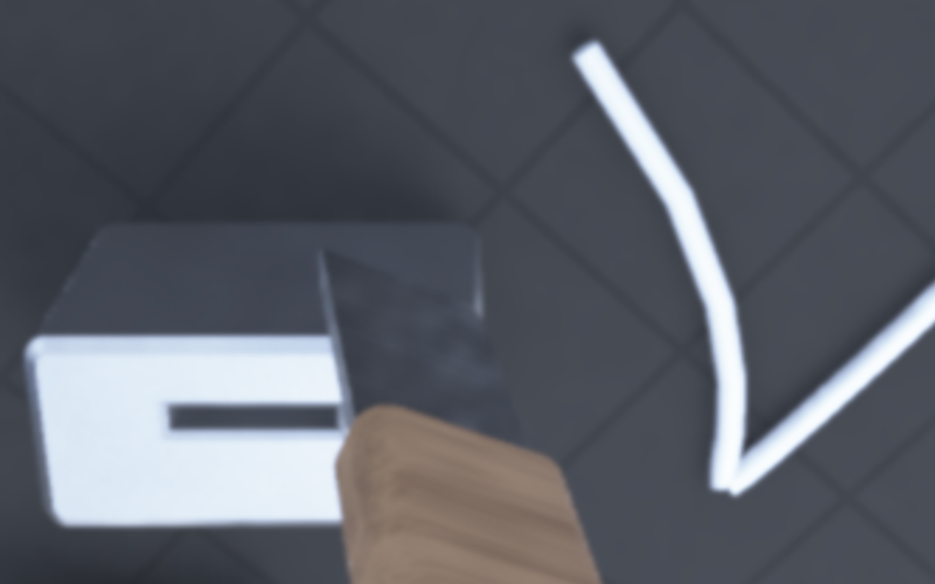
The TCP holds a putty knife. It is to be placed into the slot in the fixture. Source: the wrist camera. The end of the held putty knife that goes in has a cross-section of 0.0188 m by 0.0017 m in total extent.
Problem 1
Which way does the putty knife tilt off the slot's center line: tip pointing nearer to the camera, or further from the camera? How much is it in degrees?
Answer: 3 degrees nearer

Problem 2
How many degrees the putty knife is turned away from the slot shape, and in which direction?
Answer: 26° clockwise

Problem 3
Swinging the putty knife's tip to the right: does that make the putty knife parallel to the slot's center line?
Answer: Yes

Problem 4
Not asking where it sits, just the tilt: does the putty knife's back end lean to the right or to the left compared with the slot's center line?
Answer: Right

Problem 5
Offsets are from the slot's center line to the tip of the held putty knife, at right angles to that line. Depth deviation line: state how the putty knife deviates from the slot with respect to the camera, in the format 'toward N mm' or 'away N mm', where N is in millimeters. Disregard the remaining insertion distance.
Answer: toward 25.9 mm

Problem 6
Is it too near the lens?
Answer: Yes
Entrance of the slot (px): (252, 420)
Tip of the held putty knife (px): (397, 280)
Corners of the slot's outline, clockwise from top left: (165, 408), (337, 408), (338, 433), (167, 433)
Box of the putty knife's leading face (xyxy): [318, 248, 474, 311]
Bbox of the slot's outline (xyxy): [165, 408, 338, 433]
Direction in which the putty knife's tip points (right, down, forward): [-0.17, -0.54, 0.83]
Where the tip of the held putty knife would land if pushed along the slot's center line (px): (403, 246)
